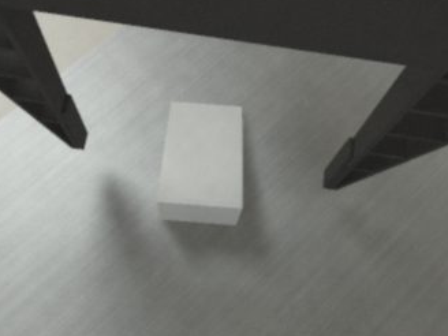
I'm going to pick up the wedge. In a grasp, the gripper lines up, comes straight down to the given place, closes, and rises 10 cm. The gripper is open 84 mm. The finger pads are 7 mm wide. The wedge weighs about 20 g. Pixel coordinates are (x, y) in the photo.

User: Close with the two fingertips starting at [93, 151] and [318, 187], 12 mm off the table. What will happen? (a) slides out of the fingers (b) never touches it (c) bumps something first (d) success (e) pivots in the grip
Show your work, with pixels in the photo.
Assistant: Way in: clear.
The fingers overlap it by 10 mm from their tips.
Width at the pads: 28 mm
Once gripped, the pads press on it about 5° from head-on.
Weight: about 20 g
Center of mass: [201, 171], 1 mm horizontally from the middle of where it's gripped
The pads can hold that.
Answer: d
